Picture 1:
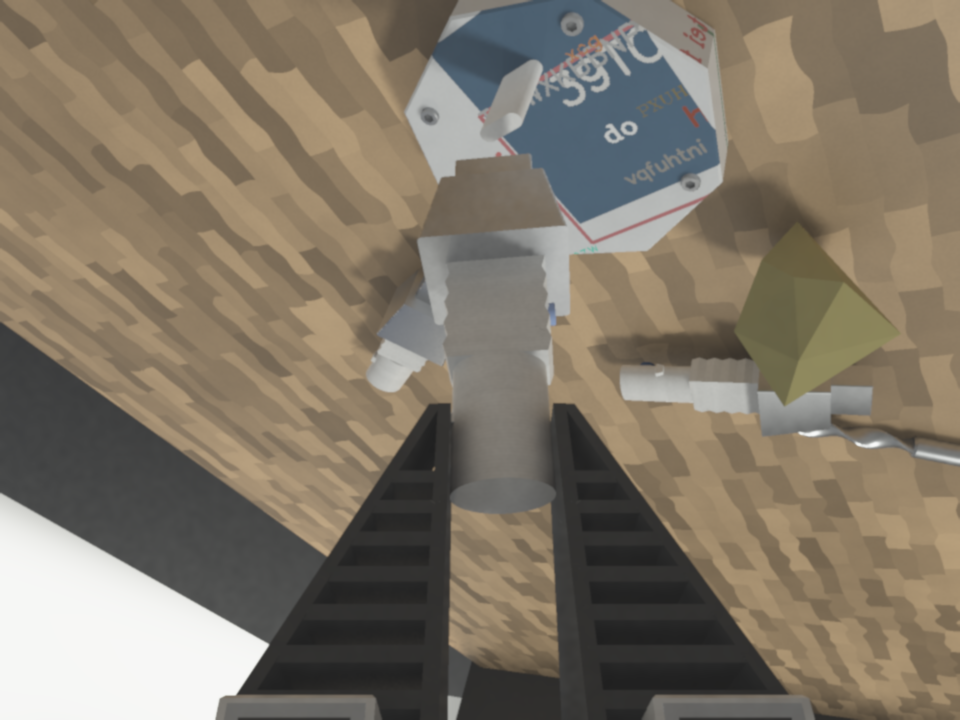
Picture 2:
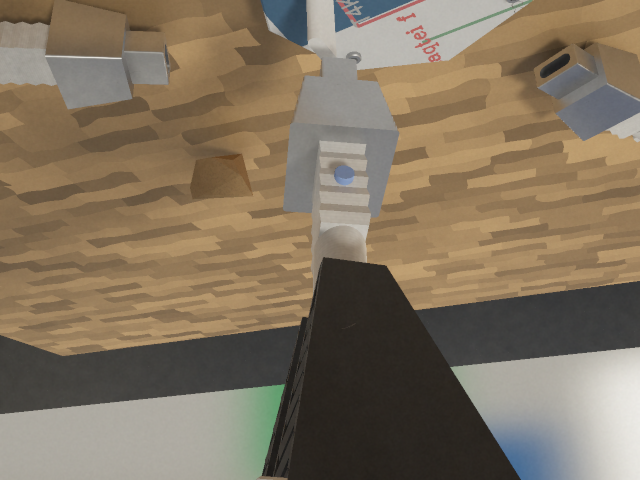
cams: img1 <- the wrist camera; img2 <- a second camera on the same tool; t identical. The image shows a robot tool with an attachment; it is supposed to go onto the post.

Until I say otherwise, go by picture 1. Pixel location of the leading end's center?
(494, 172)

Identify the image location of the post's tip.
(500, 127)

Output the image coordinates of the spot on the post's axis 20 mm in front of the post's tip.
(477, 185)

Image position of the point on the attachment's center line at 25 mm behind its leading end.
(496, 246)

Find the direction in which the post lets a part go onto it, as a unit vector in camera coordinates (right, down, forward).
[0.27, -0.79, 0.55]

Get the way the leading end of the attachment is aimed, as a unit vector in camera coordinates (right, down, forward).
[0.00, -0.76, 0.65]

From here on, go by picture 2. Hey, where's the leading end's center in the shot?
(335, 84)

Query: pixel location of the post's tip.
(322, 51)

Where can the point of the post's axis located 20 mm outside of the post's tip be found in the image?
(325, 111)

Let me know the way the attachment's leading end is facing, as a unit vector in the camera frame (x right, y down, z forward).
[0.00, -0.76, 0.65]

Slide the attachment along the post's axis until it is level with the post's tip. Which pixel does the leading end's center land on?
(333, 47)

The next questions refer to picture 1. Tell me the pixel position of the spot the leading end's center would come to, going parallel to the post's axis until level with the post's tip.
(508, 138)

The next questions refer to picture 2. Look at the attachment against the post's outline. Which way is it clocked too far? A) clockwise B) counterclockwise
A

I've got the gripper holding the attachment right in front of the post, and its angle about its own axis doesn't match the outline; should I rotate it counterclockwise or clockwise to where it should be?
Rotate it 36° counterclockwise.

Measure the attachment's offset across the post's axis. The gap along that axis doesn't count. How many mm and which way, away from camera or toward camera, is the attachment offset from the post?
1.1 mm toward the camera.

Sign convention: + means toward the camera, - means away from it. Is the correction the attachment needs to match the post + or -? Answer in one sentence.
The correction is -.

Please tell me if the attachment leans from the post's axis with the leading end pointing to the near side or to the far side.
Far side

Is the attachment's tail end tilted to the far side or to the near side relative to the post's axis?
Near side

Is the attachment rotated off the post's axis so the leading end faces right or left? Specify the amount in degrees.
1° right

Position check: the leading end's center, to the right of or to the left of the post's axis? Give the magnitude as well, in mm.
3.0 mm right

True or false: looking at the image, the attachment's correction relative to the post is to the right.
False

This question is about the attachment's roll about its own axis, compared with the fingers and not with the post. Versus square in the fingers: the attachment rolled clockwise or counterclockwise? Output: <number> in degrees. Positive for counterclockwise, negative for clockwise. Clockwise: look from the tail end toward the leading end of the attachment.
+6

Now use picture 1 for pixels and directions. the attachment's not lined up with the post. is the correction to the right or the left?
to the left

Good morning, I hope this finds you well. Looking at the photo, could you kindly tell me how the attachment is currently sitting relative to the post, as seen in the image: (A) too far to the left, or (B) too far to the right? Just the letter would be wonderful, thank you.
B

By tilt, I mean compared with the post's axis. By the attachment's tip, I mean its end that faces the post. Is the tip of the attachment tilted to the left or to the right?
The tip is tilted to the left.

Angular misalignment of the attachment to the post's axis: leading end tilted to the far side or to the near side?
Far side

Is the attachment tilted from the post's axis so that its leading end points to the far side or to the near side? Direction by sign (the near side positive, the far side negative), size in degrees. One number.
-10
